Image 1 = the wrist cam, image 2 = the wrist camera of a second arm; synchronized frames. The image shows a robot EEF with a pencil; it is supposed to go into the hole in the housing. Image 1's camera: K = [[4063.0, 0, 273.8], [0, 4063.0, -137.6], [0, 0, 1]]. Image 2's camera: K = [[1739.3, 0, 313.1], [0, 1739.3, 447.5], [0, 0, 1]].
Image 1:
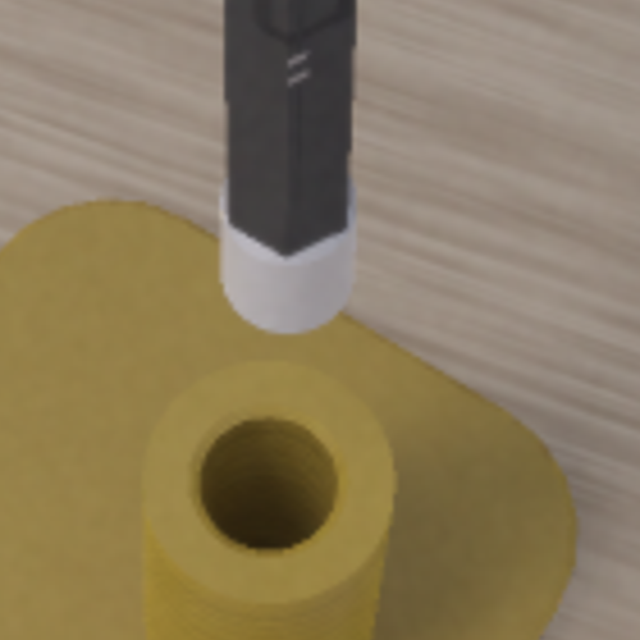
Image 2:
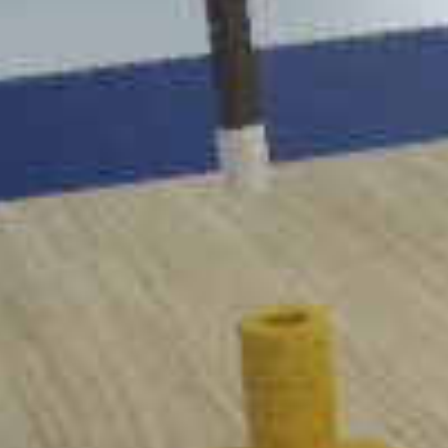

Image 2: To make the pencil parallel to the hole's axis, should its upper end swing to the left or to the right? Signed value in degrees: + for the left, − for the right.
-1

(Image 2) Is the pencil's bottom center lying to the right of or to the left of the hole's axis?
left

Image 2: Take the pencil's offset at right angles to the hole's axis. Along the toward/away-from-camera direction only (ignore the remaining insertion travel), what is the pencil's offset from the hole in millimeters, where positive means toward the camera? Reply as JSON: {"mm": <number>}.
{"mm": 2.5}

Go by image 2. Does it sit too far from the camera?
No.

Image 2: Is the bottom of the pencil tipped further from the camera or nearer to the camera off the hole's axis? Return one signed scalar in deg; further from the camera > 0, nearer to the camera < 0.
2
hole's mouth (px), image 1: (268,480)
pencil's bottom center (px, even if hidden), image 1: (287,278)
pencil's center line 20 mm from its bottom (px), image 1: (289,149)
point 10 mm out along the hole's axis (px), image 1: (272,434)
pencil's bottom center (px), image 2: (246,192)
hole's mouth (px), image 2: (283,317)
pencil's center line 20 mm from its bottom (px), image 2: (235,86)
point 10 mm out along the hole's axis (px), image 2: (279,268)
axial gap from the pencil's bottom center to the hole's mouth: 26.0 mm
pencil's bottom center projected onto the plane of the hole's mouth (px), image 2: (258,324)
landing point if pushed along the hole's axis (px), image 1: (278,407)

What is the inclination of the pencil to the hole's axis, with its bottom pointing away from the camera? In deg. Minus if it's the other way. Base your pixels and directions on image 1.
-2

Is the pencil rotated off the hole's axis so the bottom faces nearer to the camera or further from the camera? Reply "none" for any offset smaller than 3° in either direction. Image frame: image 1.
none
